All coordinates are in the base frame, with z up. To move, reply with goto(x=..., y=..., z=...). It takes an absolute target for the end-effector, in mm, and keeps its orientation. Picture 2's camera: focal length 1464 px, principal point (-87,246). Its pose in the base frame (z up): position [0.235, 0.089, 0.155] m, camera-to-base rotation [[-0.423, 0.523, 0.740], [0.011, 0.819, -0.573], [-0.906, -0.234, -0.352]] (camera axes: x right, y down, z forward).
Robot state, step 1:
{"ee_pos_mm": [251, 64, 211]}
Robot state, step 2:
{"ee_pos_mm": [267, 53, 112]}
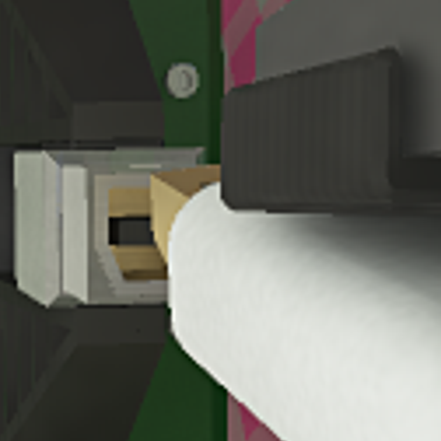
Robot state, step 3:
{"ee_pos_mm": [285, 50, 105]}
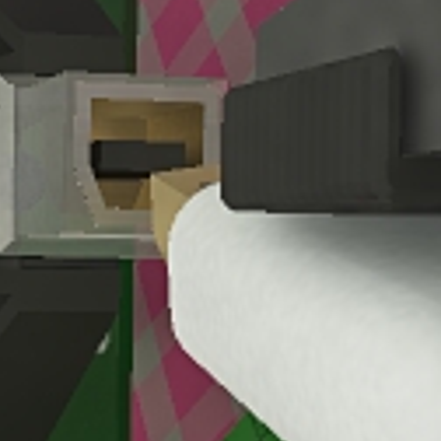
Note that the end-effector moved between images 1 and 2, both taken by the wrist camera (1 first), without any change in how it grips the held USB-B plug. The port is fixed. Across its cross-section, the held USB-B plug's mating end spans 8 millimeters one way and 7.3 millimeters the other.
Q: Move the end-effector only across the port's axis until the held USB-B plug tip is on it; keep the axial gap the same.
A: goto(x=283, y=46, z=108)
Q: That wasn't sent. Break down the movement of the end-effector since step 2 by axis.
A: [18, -3, -7]
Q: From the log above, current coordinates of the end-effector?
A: [285, 50, 105]
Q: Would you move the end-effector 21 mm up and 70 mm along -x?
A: goto(x=215, y=50, z=126)
